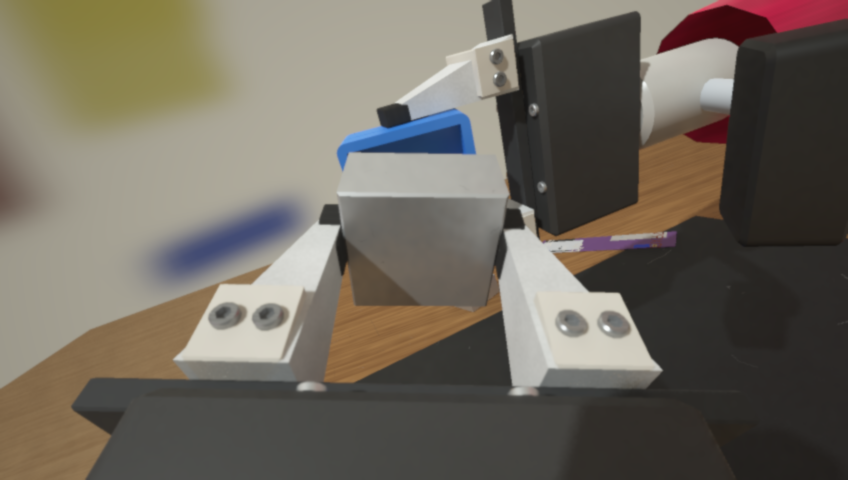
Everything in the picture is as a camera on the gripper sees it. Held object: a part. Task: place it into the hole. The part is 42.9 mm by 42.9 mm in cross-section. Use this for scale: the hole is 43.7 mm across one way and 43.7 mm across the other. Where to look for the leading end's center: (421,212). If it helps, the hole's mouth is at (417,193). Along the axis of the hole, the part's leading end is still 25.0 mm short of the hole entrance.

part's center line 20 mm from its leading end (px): (421,252)
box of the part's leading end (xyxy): [352, 153, 492, 258]
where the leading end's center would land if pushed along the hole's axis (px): (417,189)

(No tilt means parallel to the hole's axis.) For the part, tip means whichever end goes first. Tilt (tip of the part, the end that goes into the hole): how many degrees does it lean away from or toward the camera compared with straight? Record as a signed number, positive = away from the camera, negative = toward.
-14°

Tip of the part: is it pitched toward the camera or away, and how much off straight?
Toward, 14°

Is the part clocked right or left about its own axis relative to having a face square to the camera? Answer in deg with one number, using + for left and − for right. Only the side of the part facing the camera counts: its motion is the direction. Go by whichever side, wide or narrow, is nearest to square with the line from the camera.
-2

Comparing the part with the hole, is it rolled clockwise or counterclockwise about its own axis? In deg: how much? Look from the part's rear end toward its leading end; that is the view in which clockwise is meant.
clockwise, 14 degrees

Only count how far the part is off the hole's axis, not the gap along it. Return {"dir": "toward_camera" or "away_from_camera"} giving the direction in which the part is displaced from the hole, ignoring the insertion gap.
{"dir": "toward_camera"}

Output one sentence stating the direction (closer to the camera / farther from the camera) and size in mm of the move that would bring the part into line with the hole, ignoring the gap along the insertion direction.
Move it 2 mm farther from the camera.

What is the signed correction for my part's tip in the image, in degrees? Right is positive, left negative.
-6°
